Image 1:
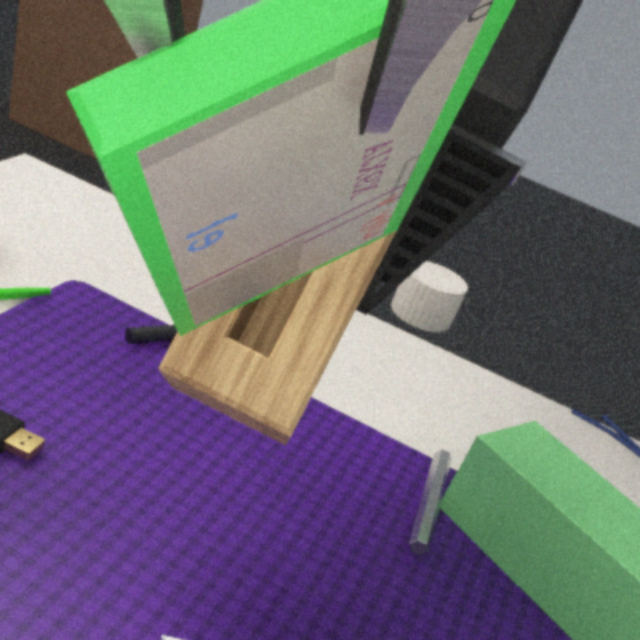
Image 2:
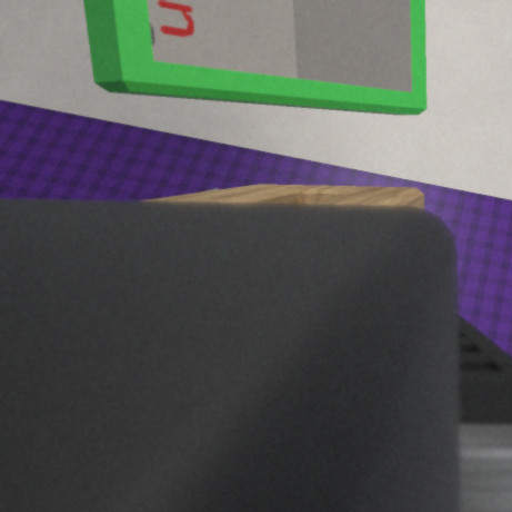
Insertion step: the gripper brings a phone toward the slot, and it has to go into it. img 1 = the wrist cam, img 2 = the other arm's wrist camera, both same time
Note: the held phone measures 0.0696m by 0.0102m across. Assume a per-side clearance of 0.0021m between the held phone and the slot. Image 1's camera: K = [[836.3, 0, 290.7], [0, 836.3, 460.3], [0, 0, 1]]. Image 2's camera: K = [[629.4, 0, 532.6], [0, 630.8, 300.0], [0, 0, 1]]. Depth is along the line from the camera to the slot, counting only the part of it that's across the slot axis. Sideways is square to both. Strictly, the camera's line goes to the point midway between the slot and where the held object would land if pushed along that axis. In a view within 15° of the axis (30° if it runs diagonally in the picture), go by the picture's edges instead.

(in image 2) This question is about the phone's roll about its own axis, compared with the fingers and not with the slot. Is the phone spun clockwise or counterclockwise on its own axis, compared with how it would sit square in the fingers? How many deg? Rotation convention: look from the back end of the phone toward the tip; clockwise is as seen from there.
Counterclockwise, 30°
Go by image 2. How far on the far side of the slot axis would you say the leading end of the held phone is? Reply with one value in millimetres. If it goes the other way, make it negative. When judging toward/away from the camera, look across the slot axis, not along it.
14
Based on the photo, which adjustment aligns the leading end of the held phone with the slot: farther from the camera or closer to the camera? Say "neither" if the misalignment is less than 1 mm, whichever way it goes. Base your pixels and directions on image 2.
Closer
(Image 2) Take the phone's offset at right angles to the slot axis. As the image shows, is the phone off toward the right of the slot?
Yes
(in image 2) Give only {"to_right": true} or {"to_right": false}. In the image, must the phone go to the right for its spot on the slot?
{"to_right": false}
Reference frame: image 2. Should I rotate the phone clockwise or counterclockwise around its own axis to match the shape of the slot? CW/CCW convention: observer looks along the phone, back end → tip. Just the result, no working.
Counterclockwise
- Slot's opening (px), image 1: x=302, y=242
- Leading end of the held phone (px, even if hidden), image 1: x=281, y=268
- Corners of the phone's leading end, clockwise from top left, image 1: x=171, y=308, x=377, y=208, x=388, y=229, x=183, y=330
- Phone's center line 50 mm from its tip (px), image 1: x=287, y=207
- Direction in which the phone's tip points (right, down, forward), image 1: [-0.04, 0.05, 1.00]
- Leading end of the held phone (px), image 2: x=293, y=105
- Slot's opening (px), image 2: x=272, y=201
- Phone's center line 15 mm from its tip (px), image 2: x=288, y=28
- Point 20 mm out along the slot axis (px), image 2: x=264, y=92
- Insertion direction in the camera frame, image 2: [-0.02, 0.97, 0.23]
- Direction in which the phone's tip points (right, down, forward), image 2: [-0.02, 0.97, 0.23]
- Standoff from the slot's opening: 19 mm
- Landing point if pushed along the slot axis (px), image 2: x=298, y=195
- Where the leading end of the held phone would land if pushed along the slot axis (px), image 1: x=279, y=285
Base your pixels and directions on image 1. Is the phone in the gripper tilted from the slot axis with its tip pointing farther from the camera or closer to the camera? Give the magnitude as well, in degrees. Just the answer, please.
0°
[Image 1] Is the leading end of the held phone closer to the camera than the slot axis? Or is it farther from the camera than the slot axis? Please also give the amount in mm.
Closer, 14 mm
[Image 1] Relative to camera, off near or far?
Near
